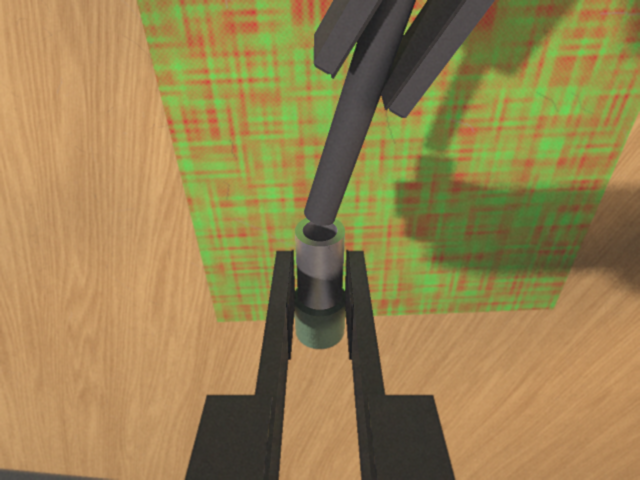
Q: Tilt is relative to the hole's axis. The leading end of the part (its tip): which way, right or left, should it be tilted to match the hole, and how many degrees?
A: Right, 15.5°
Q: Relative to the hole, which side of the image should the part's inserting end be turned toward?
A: Right
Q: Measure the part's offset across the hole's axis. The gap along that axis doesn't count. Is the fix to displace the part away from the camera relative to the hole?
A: No
